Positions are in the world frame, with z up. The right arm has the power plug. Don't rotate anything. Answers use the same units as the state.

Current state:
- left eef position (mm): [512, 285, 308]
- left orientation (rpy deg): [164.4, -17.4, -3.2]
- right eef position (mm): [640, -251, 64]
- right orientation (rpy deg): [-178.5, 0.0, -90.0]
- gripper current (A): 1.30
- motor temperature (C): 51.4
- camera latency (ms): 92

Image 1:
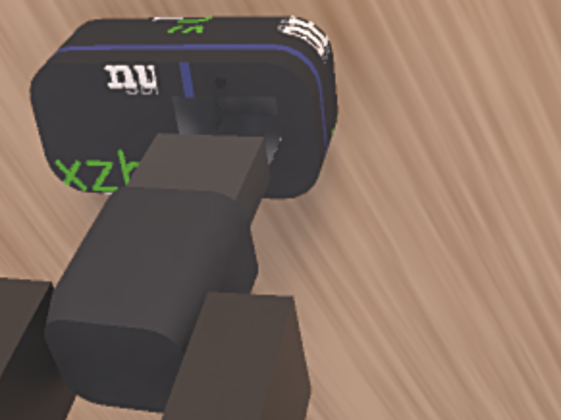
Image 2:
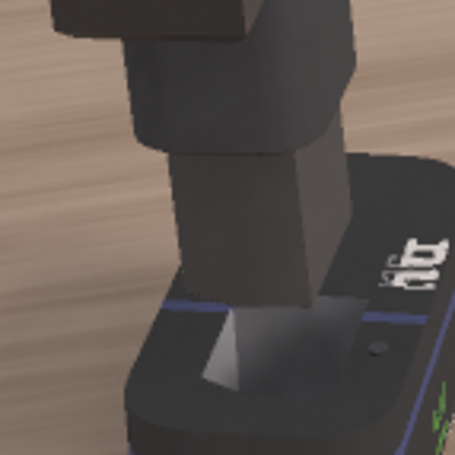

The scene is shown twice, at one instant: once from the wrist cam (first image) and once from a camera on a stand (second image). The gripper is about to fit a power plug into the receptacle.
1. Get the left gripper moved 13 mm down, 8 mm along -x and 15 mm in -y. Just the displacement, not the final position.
[-8, -15, -13]
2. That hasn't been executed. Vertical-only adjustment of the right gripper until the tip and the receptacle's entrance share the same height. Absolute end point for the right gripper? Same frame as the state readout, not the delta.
[640, -251, 54]
